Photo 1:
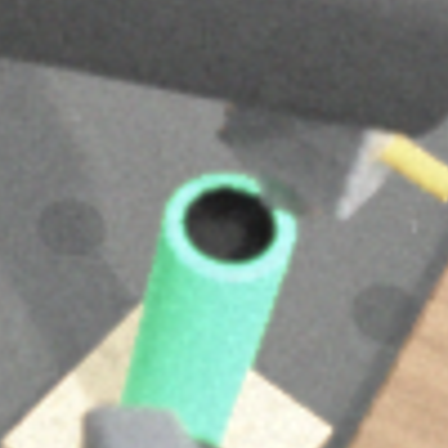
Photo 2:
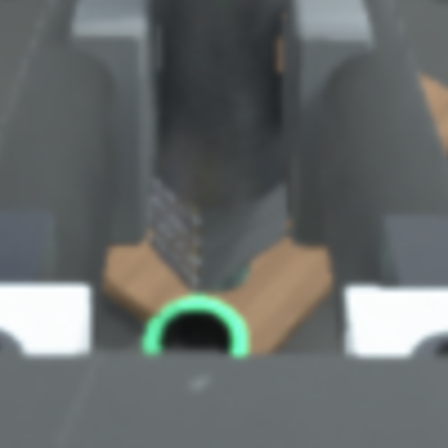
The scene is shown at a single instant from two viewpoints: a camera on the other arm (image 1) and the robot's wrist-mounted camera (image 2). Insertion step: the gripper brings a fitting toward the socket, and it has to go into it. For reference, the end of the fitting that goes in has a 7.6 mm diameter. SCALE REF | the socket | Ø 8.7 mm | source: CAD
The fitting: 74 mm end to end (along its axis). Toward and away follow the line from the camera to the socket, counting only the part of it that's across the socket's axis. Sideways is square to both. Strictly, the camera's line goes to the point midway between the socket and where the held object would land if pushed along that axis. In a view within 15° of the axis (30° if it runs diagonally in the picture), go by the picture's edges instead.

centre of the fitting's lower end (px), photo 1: [296, 184]
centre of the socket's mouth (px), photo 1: [229, 224]
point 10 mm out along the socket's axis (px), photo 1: [248, 162]
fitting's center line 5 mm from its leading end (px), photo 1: [307, 151]
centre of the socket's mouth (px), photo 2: [196, 340]
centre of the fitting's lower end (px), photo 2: [218, 267]
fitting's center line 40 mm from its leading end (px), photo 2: [221, 29]
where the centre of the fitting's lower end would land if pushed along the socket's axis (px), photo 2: [217, 311]
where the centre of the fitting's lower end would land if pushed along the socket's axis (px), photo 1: [277, 241]
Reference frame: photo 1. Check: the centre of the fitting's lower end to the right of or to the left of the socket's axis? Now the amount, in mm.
right, 4.7 mm
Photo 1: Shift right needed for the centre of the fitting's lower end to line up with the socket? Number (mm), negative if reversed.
-4.7
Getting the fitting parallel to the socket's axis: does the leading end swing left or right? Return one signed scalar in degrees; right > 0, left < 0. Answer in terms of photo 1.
-0.1
